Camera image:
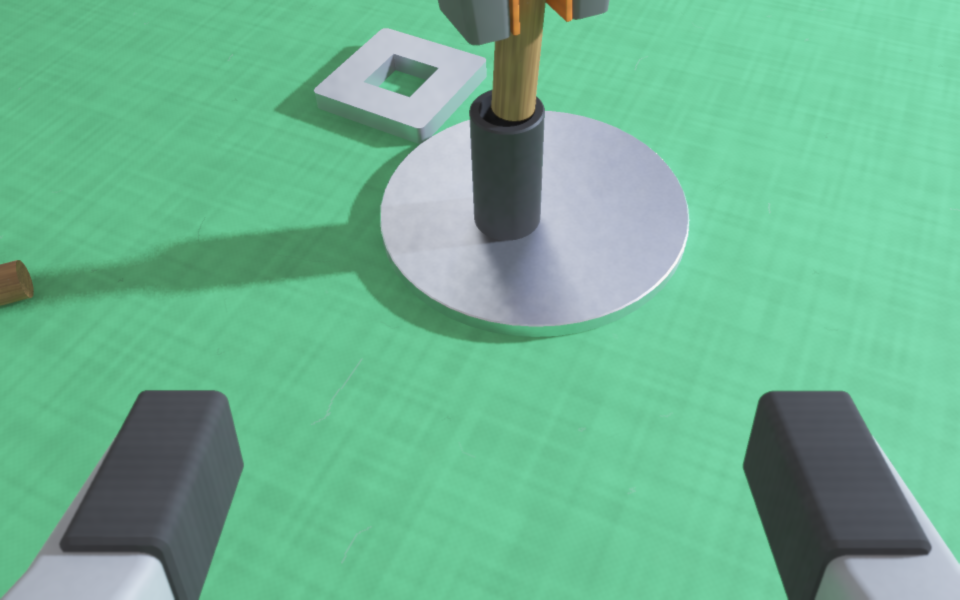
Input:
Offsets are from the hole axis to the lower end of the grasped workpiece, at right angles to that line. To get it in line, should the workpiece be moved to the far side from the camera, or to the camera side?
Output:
To the far side from the camera, 0.9 mm.
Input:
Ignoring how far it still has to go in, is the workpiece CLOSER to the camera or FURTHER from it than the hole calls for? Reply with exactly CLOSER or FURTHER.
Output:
CLOSER
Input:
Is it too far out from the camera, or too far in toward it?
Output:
Too far in toward the camera, 0.9 mm.
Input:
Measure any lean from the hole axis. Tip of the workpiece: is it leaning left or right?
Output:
Left.
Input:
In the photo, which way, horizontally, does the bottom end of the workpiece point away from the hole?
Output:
Left
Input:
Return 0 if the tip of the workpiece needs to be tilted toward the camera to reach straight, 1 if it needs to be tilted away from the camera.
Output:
0
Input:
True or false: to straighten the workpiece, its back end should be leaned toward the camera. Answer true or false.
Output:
false
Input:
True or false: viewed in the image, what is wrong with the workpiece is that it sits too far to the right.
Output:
True
